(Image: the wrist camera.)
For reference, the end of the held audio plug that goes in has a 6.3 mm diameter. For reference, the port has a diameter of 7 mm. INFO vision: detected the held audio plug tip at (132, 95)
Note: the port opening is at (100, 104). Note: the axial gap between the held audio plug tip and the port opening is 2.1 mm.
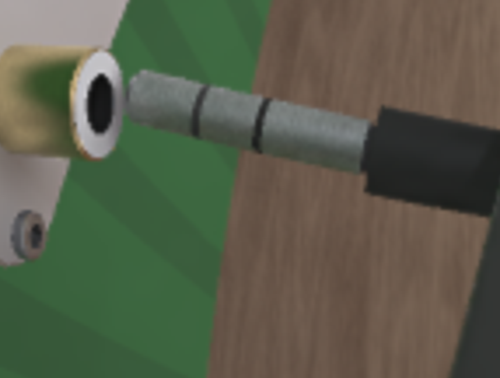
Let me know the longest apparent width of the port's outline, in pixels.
62 px
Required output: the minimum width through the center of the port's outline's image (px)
29 px
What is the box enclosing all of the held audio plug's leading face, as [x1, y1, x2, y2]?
[124, 76, 139, 113]
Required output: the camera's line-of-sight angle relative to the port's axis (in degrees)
60.7°
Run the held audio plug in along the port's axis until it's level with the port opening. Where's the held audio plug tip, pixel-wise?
(116, 94)
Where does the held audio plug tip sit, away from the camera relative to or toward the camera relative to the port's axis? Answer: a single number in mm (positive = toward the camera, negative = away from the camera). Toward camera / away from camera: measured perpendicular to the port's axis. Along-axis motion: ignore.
-4
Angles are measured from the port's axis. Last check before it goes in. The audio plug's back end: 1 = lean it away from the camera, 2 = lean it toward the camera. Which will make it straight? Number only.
2
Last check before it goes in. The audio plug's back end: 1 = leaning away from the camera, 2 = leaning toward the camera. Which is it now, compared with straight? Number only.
1
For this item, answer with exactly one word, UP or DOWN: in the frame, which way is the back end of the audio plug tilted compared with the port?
DOWN
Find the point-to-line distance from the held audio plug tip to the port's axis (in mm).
4 mm
